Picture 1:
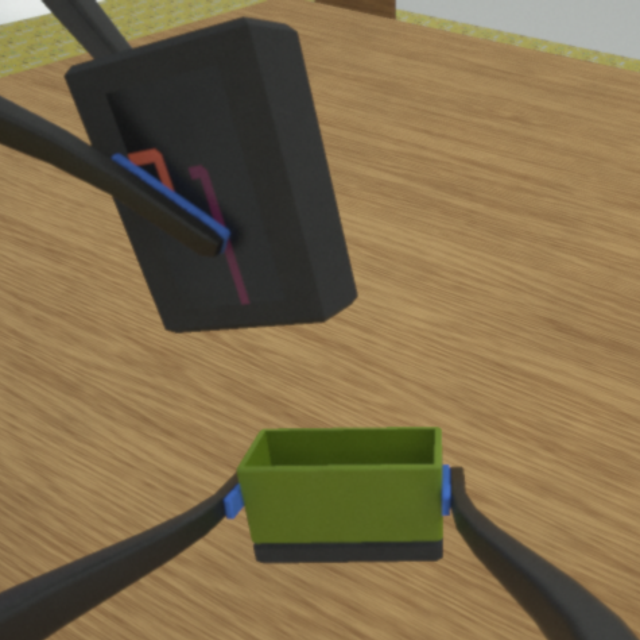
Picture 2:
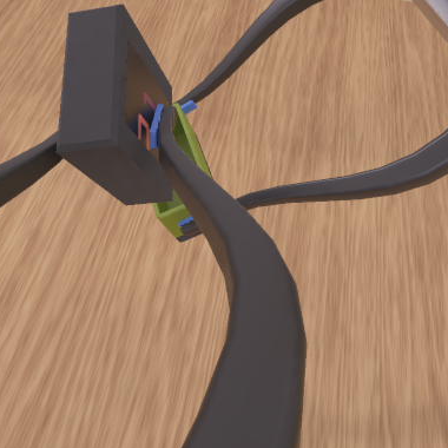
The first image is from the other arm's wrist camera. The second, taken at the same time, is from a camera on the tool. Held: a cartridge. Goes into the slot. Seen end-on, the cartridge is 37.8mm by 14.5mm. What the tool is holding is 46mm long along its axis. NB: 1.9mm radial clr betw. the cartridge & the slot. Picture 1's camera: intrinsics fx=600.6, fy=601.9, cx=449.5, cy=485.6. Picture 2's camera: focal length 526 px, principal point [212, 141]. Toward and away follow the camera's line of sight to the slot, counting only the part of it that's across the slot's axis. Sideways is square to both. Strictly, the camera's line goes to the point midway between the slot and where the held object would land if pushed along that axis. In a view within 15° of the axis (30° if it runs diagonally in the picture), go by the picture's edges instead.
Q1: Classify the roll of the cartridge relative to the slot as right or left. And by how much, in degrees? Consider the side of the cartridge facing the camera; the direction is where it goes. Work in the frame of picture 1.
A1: left, 18.5°

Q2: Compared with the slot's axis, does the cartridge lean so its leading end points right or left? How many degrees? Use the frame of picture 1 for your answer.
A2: right, 8.2°

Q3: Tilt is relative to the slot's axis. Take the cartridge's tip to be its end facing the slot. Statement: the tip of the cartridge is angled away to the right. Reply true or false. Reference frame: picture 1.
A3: true
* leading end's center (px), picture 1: [263, 319]
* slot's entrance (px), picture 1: [345, 446]
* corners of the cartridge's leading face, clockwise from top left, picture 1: [176, 333], [211, 316], [351, 304], [324, 322]
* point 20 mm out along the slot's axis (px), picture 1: [336, 363]
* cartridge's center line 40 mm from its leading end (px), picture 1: [190, 88]
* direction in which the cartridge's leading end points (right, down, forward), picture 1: [0.15, 0.85, 0.50]
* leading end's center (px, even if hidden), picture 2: [151, 145]
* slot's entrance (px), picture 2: [168, 156]
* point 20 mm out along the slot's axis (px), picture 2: [149, 129]
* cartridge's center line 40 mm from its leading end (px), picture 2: [99, 84]
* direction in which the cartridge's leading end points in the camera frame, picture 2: [0.21, 0.38, 0.90]
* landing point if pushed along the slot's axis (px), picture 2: [180, 186]
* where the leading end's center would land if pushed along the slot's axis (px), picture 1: [284, 448]

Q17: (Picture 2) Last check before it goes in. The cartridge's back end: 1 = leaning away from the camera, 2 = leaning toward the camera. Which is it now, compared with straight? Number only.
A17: 2

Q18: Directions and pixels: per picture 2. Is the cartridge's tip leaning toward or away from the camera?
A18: It's leaning away from the camera.
